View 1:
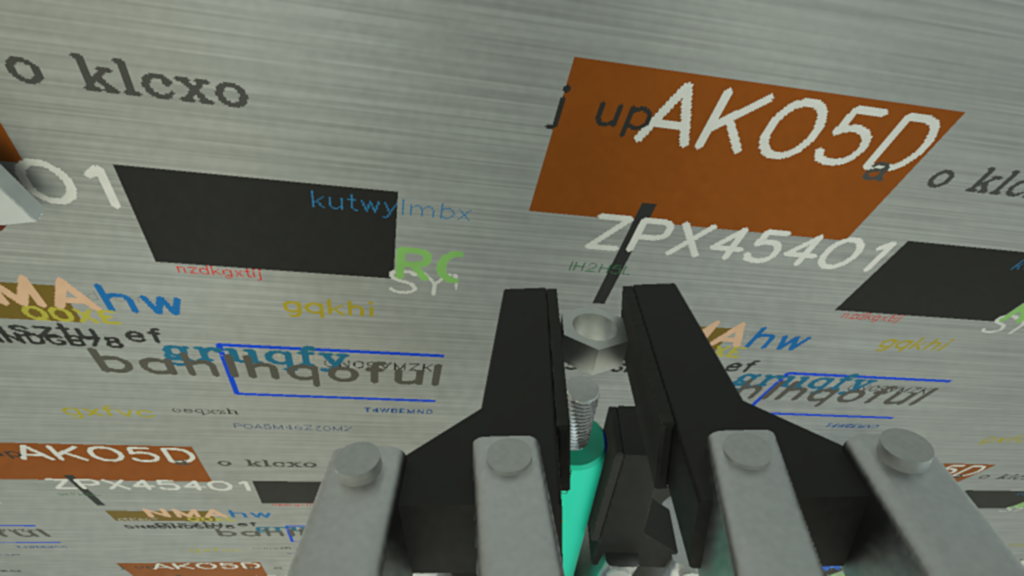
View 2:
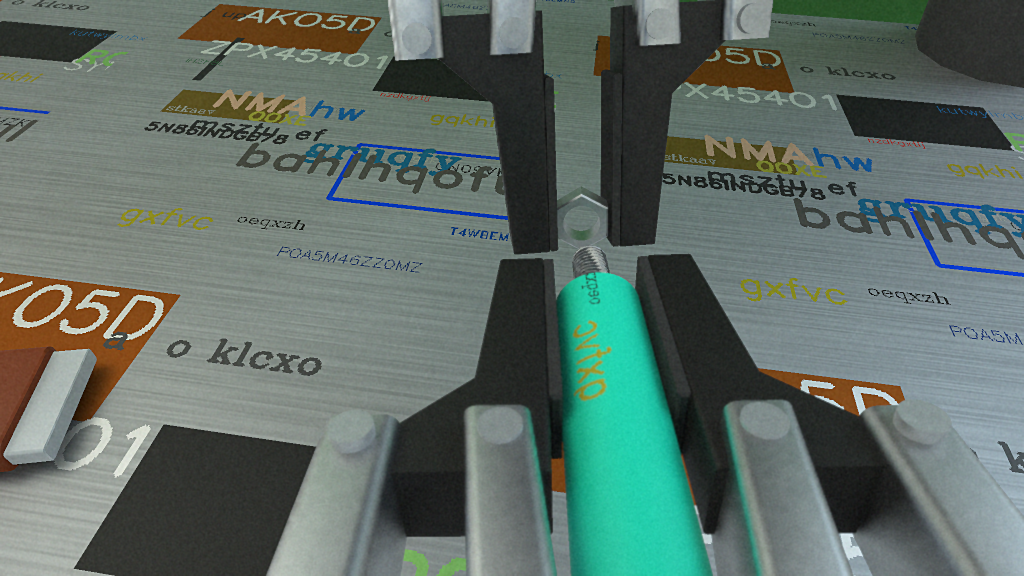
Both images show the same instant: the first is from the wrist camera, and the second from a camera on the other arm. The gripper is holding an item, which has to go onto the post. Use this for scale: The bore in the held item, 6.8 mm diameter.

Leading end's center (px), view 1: (588, 352)
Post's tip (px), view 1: (582, 388)
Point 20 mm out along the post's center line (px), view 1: (600, 299)
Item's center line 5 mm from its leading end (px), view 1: (594, 327)
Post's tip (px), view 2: (589, 259)
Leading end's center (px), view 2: (581, 223)
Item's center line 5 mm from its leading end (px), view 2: (581, 214)
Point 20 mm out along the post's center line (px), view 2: (580, 208)
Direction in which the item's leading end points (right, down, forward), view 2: [-0.09, 0.44, -0.89]
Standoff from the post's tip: 10.3 mm
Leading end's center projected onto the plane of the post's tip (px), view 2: (586, 251)
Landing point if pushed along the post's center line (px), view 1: (580, 395)
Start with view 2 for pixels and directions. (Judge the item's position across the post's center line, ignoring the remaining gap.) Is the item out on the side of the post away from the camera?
No
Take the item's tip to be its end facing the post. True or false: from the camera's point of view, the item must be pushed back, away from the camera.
True
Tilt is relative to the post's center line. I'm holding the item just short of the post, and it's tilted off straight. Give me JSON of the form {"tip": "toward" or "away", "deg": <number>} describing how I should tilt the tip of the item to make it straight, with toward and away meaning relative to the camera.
{"tip": "away", "deg": 7.9}
